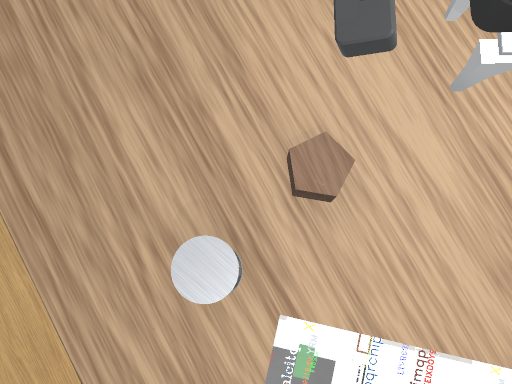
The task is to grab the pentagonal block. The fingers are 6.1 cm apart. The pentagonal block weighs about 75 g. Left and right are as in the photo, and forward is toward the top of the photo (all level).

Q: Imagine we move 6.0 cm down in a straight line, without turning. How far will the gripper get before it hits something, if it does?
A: All the way
